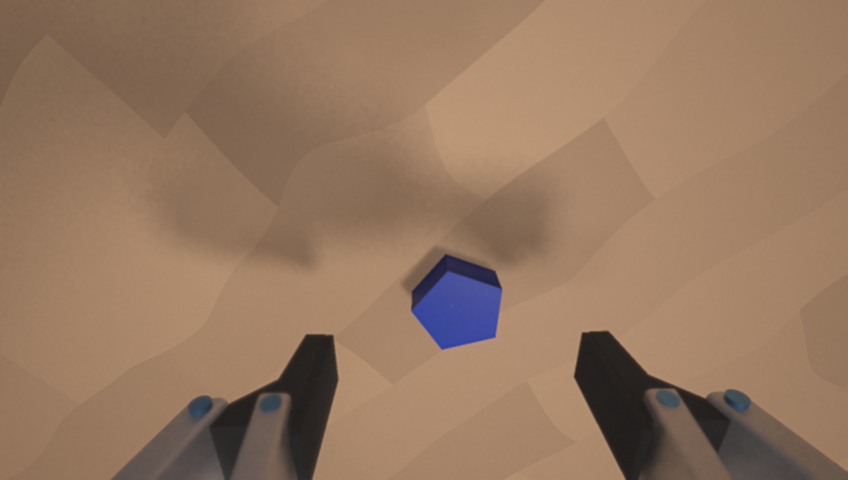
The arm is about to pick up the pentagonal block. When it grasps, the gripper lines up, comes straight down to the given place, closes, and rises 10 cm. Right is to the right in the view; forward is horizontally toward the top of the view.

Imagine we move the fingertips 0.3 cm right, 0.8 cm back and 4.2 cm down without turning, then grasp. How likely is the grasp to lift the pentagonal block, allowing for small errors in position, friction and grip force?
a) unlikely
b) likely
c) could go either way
b

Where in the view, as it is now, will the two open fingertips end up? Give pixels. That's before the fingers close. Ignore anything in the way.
(367, 302) and (543, 300)

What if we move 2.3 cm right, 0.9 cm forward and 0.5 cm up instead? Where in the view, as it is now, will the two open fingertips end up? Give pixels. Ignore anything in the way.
(415, 344) and (673, 341)
